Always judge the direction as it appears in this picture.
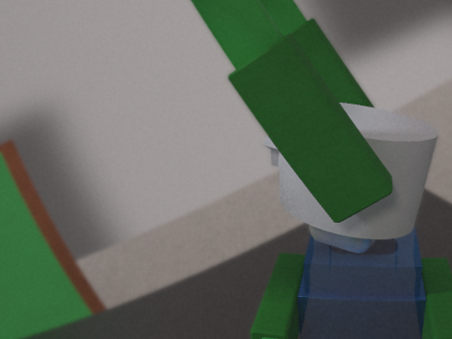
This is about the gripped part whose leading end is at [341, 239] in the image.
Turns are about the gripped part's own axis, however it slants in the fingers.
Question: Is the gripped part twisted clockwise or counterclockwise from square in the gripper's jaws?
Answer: clockwise

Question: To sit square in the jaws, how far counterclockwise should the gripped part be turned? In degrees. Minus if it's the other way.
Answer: 20

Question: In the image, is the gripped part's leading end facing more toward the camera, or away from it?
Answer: away
